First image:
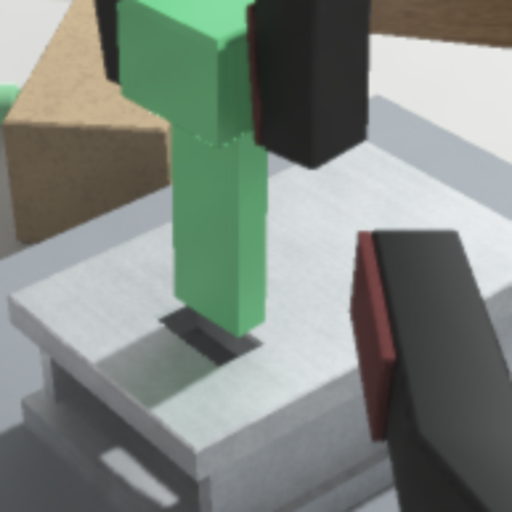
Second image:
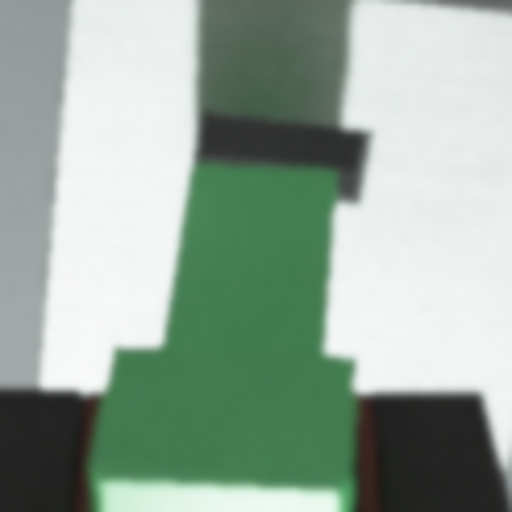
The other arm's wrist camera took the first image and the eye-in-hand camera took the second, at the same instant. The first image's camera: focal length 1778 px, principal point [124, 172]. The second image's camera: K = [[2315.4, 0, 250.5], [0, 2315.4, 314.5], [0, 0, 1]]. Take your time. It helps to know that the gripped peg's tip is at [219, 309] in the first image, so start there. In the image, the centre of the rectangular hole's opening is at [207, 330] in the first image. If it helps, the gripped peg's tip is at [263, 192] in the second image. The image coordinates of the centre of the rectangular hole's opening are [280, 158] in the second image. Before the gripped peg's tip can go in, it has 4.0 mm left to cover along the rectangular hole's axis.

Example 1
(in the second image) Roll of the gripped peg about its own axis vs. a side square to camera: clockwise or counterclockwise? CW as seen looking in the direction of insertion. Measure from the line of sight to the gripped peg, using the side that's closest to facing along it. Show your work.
Across its tip, its midline runs from [189, 189] to [336, 195]
Square to the camera, that would run from [190, 184] to [336, 200]
So it's rolled about 5° counterclockwise
So: Counterclockwise

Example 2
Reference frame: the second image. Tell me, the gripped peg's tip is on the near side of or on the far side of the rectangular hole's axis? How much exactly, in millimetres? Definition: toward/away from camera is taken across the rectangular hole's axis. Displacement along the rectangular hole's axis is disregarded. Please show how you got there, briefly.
The second image: tip at [263, 192], rectangular hole at [280, 158]
The first image: tip at [219, 309], rectangular hole at [207, 330]
Let g be the gap along the axis, d the offset away from the second image's camera, and s the offset to the right in the second image
s ≈ -1.6 mm
In the second image it looks 3.1 mm out along the axis: 0.53 g + 0.85 d + 0.01 s = 3.1
In the first image it looks 3.0 mm out along the axis: 0.81 g + 0.39 d + 0.44 s = 3.0
Solving: g = 4.0 mm, d = 1.2 mm
So: Far side, 1.2 mm

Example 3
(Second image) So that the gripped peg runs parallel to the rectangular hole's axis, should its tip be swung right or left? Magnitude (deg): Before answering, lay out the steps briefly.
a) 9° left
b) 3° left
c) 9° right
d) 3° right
Tip at [263, 192]
30 mm back along its center line: [240, 395]
If it were straight, that would be at [259, 391]
The difference has a component of 19.2 px left
At about 12.3 px/mm, that's 19.2 / 12.3 = 1.6 mm
Its tail end leans asin(1.6 / 30) = 3° that way, so its tip points right
So: b

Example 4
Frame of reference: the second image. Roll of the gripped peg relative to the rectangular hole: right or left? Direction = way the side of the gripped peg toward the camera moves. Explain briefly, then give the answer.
Across its tip, its midline runs from [189, 189] to [336, 195]
Matched to the rectangular hole, that would run from [190, 182] to [336, 202]
So it's rolled about 6° left
So: Left

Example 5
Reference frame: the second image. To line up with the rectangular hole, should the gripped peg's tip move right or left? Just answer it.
Right

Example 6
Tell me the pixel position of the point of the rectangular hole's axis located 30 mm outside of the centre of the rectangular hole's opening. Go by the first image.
[196, 156]

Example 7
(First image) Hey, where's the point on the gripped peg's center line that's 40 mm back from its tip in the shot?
[218, 71]

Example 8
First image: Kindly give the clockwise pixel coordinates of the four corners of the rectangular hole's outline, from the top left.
[156, 317], [196, 297], [259, 343], [219, 364]

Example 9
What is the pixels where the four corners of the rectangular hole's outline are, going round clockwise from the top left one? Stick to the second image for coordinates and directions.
[202, 115], [368, 133], [356, 201], [194, 183]

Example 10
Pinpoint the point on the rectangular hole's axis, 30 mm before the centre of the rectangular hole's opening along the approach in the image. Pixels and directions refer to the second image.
[279, 351]

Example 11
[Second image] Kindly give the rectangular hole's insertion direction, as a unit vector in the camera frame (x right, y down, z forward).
[0.01, -0.58, 0.81]

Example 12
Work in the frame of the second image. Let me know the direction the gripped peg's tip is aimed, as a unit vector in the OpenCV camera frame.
[0.07, -0.59, 0.80]

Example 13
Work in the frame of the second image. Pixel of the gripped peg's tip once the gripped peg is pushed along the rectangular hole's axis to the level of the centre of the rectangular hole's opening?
[263, 169]

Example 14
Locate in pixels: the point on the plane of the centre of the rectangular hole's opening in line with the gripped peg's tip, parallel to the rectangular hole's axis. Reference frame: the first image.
[220, 330]
